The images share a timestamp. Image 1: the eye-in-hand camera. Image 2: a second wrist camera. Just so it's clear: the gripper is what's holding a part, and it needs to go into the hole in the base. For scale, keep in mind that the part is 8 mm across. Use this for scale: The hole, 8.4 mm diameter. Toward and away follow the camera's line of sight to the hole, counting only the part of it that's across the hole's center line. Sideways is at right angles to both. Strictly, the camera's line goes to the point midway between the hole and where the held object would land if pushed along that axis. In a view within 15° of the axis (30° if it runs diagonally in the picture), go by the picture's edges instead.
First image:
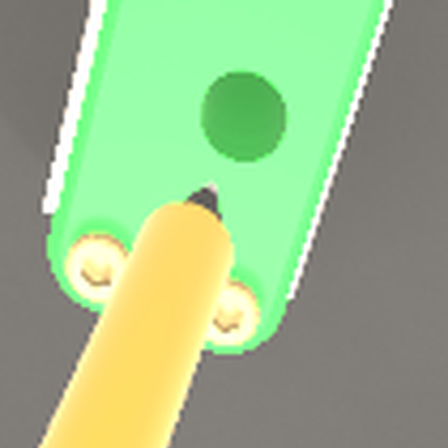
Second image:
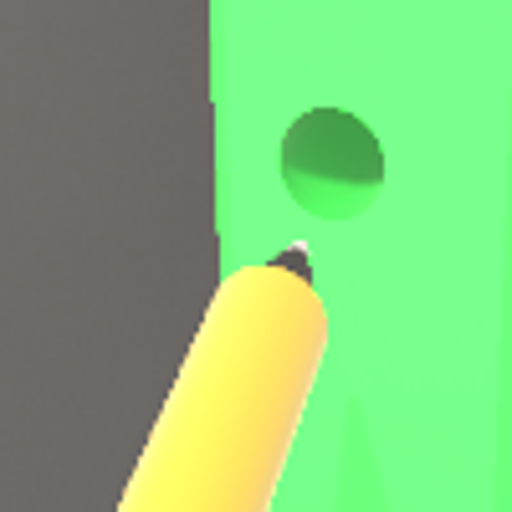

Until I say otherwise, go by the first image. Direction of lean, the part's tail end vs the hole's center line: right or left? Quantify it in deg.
left, 4°
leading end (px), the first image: (212, 186)
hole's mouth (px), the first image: (243, 117)
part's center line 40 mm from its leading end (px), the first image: (132, 381)
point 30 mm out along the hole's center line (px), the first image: (218, 240)
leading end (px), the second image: (301, 245)
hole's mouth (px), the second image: (331, 164)
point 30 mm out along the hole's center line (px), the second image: (242, 316)
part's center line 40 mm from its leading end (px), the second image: (202, 490)
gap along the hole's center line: 17.8 mm
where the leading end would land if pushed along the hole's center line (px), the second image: (350, 159)
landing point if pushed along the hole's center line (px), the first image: (227, 117)
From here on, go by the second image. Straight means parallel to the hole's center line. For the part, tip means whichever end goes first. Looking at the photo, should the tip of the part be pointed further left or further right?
It should be pointed further right.
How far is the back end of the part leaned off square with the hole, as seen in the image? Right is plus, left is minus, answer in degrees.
3°
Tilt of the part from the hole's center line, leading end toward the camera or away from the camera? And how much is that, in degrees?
away, 2°
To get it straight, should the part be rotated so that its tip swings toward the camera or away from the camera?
Toward the camera
